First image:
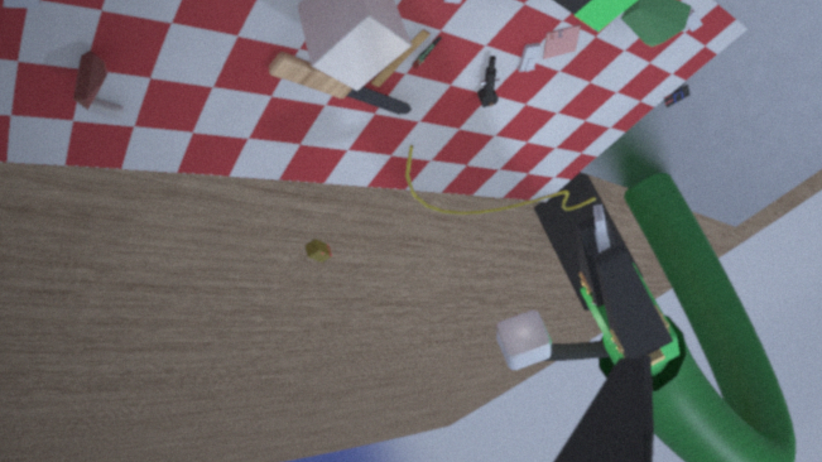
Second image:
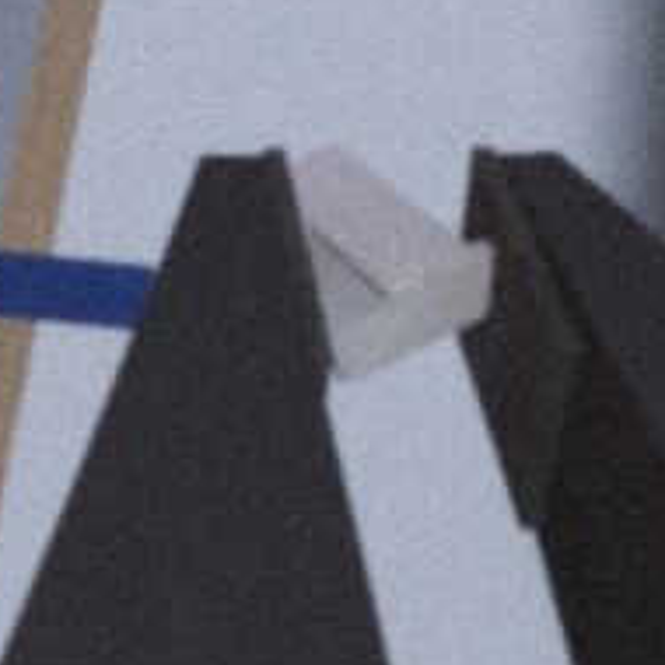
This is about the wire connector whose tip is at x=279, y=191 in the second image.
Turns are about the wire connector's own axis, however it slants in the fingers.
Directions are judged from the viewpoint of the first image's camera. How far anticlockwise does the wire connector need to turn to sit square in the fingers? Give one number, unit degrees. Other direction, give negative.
+21
